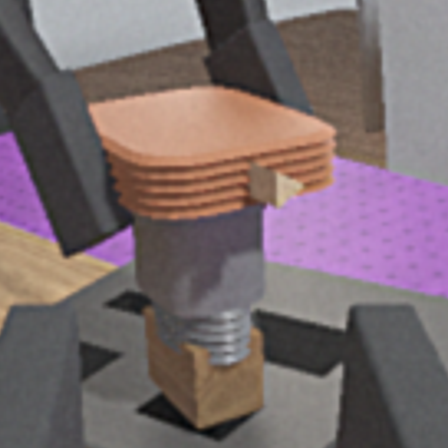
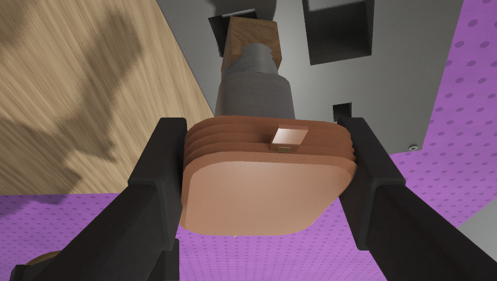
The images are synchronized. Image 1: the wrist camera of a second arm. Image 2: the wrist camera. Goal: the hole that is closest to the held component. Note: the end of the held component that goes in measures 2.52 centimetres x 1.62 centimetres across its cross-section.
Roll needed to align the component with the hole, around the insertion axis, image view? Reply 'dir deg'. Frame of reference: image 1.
ccw 24

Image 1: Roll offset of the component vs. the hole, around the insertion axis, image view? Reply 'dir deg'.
cw 24

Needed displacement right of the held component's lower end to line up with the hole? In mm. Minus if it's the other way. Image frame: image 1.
-1.8

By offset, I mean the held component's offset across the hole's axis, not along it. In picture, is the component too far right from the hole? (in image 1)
Yes

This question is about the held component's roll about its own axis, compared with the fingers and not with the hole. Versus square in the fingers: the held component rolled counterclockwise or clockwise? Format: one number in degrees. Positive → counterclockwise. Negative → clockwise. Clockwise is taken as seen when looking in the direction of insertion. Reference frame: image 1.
-11

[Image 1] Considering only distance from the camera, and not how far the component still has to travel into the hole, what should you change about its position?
Move it closer to the camera

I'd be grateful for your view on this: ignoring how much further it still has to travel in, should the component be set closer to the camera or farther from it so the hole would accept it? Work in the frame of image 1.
closer

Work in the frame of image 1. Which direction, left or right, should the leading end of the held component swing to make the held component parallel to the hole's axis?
Right

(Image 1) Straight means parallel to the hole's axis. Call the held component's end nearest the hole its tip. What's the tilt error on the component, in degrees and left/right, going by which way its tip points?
4° left

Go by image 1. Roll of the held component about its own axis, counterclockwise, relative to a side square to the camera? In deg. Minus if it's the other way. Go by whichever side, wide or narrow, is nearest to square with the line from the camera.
26
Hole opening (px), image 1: (198, 408)
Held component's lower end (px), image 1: (204, 395)
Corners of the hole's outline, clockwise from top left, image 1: (131, 411), (178, 378), (266, 405), (220, 442)
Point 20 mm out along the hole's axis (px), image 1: (188, 330)
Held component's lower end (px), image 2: (246, 44)
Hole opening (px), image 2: (240, 41)
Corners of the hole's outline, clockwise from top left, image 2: (207, 17), (254, 8), (268, 63), (227, 70)
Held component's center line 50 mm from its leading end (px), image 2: (255, 162)
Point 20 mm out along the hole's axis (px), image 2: (239, 80)
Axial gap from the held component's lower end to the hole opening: 2.2 mm
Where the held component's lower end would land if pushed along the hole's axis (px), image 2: (246, 40)
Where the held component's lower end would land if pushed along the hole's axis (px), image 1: (205, 403)

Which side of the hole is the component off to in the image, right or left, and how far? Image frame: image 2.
Right, 2.5 mm

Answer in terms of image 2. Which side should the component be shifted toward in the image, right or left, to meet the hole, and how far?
Left, 2.5 mm
